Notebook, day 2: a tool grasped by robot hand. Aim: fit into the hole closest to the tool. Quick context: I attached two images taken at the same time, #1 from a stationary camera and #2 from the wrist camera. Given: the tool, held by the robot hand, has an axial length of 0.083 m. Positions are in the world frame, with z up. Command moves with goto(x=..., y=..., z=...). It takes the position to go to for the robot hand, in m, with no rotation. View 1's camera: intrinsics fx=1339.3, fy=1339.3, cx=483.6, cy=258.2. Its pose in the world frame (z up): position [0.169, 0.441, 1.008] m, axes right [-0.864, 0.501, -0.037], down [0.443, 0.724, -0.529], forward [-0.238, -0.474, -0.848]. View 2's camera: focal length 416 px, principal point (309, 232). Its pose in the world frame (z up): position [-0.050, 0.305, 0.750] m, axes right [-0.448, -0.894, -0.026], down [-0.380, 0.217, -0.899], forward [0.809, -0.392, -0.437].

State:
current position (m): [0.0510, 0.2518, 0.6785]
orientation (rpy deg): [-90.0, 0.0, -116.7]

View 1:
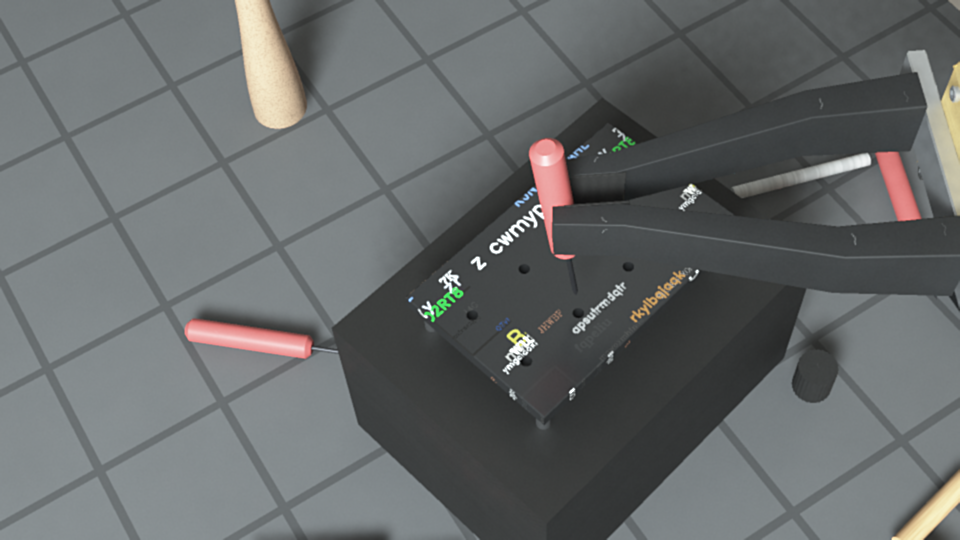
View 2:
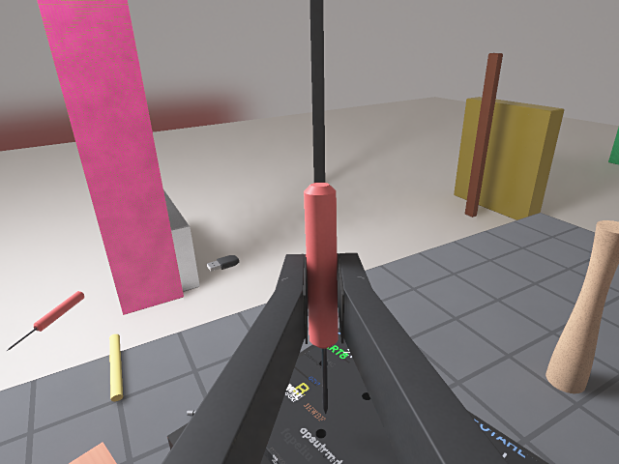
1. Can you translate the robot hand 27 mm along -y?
goto(x=0.0510, y=0.2248, z=0.6785)
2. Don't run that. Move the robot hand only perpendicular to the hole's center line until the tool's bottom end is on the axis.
goto(x=0.0511, y=0.2538, z=0.6785)
